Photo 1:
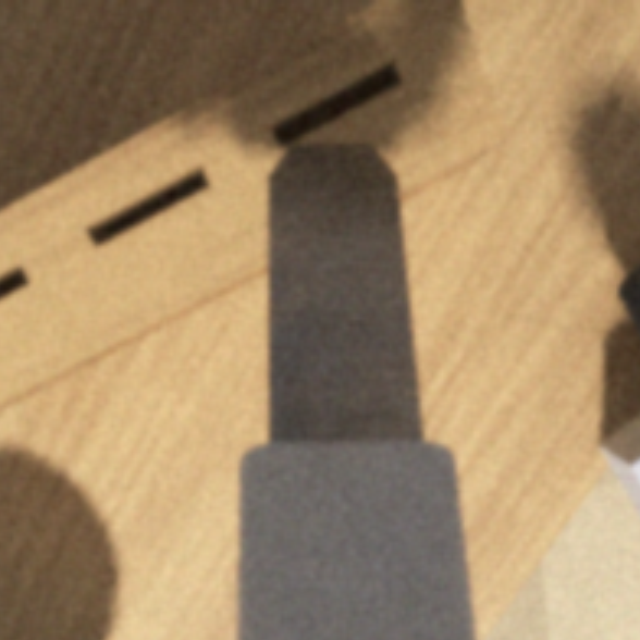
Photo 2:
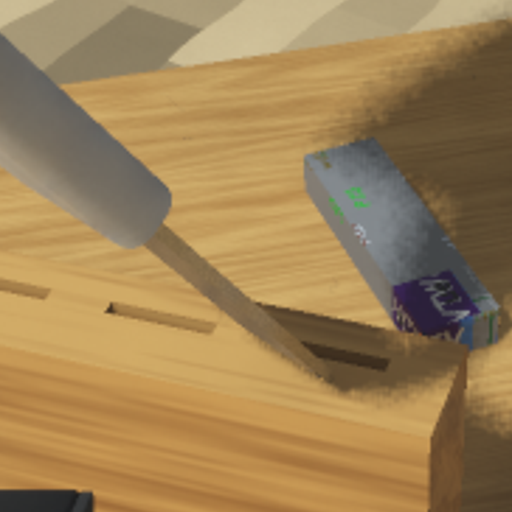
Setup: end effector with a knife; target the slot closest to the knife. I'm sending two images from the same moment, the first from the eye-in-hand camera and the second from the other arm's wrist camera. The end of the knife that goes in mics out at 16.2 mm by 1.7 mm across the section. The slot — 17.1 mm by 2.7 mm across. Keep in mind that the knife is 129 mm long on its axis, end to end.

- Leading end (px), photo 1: (330, 147)
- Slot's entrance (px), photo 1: (336, 105)
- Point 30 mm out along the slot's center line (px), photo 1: (338, 71)
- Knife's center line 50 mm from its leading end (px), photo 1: (343, 403)
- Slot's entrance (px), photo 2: (332, 353)
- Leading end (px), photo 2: (306, 365)
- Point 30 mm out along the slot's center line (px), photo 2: (326, 187)
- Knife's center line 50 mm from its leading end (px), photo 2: (140, 224)
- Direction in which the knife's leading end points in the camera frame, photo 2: [0.35, 0.26, 0.90]
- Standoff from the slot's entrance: 0.5 mm
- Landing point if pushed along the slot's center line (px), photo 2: (306, 368)
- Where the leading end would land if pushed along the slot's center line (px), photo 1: (330, 148)
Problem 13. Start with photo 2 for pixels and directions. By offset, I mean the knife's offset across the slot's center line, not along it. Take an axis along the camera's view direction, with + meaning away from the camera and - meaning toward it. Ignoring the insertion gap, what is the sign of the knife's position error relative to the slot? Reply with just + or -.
-
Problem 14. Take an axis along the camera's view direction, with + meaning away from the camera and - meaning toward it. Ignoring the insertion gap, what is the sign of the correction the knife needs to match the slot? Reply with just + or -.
+
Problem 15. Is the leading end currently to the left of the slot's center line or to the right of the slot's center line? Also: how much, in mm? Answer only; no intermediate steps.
Left, 3.8 mm
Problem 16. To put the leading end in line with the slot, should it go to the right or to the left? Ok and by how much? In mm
Right, 3.8 mm
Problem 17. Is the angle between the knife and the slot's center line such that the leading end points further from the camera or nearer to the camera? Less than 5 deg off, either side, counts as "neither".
Further
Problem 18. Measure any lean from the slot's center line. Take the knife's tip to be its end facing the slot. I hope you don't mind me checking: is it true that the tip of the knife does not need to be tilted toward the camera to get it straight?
No
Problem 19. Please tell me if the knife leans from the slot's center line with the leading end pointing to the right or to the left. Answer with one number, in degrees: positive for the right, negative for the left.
+21
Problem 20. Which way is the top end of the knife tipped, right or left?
It's tipped left.
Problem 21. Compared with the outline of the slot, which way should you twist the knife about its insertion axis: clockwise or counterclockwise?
Twist it counterclockwise.
